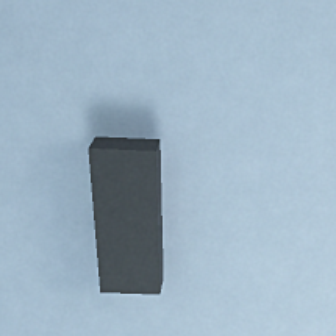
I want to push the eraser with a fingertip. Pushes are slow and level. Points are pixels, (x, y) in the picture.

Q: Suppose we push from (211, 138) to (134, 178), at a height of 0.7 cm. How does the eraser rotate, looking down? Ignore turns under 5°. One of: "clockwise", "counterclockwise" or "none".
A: counterclockwise
